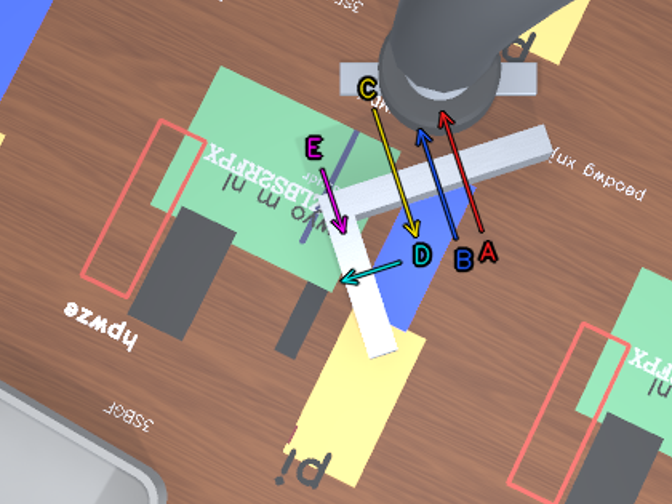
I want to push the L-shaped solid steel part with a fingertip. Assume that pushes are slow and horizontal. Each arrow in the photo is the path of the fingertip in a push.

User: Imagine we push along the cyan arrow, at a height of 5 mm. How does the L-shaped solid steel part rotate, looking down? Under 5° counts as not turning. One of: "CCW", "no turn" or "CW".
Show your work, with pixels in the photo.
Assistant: The push goes from (399, 262) to (342, 280).
In the photo, it goes mostly left.
The center of mass is at (408, 218).
The push's line passes below the center of mass.
Pushing left, below the center of mass, turns it clockwise.
Answer: CW
